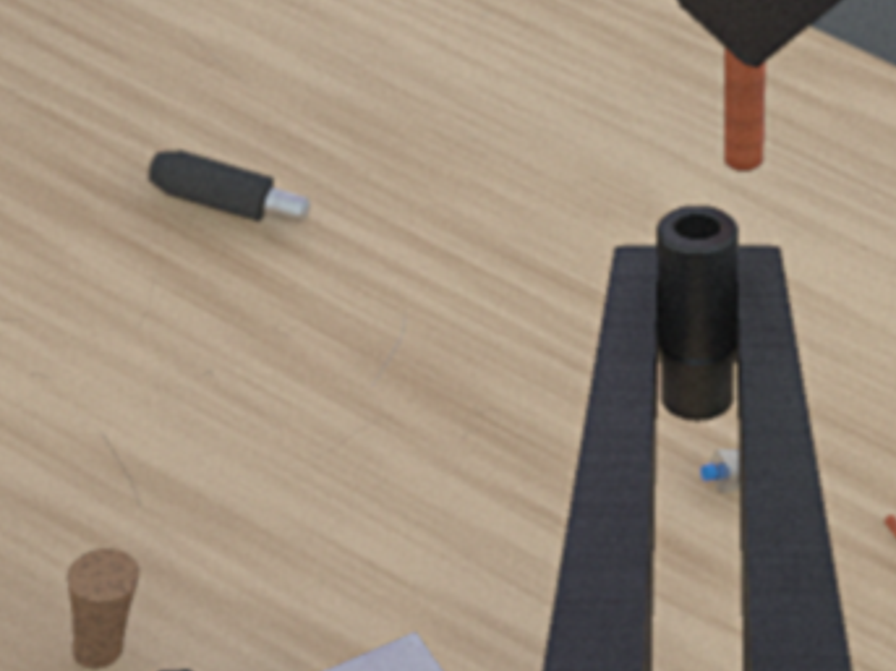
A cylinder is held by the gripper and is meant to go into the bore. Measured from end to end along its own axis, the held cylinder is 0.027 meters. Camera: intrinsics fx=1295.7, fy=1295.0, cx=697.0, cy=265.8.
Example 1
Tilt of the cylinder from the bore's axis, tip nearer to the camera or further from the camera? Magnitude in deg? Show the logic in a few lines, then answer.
If it were straight, the cylinder would be seen about 57° from end-on
It's seen about 55° from end-on
Its back end leans 57 - 55 = 2° nearer to the camera, so its tip points further from the camera
Answer: further, 2°
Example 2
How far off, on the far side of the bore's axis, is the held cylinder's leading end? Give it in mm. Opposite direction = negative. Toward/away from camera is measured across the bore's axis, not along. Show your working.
Tip at (743, 164), bore at (697, 225)
Gap along the axis ≈ 1.5 mm
Pushed straight in, it lands at (743, 176)
Its miss has a component of 49.7 px further from the camera
Scale that way ≈ 5.48 px/mm
Offset = 49.7 / 5.48 = 9.1 mm
Answer: 9.1
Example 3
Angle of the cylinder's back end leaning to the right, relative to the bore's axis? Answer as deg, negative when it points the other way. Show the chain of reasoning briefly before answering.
Tip at (743, 164)
10 mm back along its center line: (744, 82)
If it were straight, that would be at (745, 80)
The difference has a component of 1.2 px to the left
At about 9.98 px/mm, that's 1.2 / 9.98 = 0.1 mm
Its back end leans asin(0.1 / 10) = 1° that way, so its tip points to the right
Answer: -1
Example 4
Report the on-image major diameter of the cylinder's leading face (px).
29 px
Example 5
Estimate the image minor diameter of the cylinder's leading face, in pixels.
17 px
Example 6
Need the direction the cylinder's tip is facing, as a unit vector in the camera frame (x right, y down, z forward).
[0.01, 0.77, 0.64]
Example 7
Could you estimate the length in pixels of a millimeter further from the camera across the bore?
5.8
